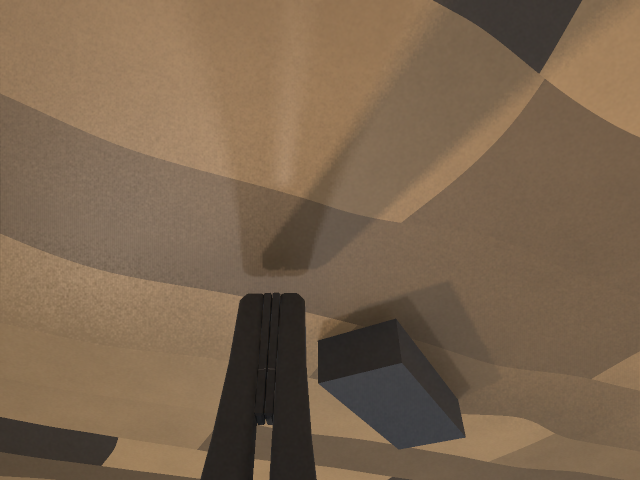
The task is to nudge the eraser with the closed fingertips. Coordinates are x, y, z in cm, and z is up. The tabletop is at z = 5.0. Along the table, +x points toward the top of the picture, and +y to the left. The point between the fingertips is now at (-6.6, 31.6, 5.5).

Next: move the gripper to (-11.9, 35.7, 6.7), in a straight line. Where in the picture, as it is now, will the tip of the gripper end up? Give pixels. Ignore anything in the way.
(139, 445)

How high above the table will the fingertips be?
1.7 cm

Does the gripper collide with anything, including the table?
No

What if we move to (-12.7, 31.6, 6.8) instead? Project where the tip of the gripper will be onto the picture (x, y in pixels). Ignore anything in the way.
(287, 456)

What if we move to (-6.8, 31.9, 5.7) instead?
(257, 311)

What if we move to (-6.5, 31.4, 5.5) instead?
(281, 295)
